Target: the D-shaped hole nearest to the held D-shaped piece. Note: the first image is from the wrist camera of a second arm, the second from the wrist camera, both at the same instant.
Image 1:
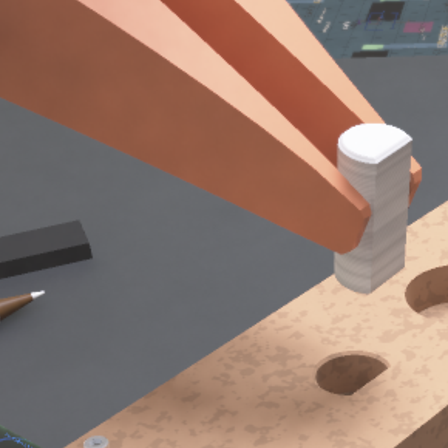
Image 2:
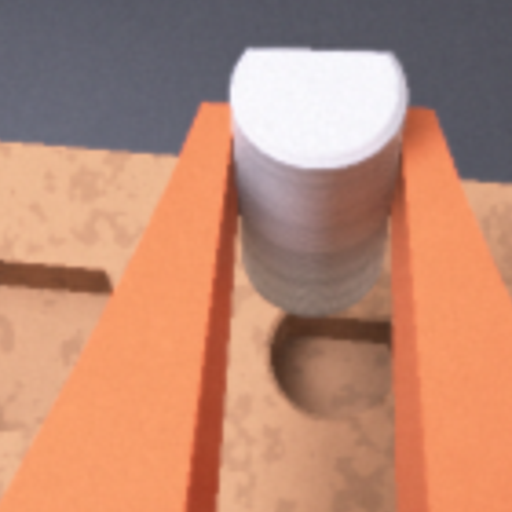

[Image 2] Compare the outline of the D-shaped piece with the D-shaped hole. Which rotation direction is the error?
Counterclockwise

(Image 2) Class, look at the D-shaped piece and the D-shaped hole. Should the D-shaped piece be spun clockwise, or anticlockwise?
clockwise

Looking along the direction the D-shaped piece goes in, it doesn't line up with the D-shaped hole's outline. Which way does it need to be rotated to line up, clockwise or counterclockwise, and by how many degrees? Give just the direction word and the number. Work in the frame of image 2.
clockwise 3.6

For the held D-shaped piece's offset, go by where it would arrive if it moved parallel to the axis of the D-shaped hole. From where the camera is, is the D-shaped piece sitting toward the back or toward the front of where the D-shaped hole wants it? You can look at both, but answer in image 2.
back

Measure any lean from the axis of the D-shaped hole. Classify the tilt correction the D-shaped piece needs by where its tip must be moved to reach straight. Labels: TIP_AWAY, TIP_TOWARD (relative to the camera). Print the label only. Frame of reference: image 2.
TIP_AWAY

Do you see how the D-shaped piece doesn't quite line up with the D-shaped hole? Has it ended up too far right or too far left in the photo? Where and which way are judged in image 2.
It's ended up too far left.

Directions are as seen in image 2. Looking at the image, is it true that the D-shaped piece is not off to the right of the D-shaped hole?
Yes
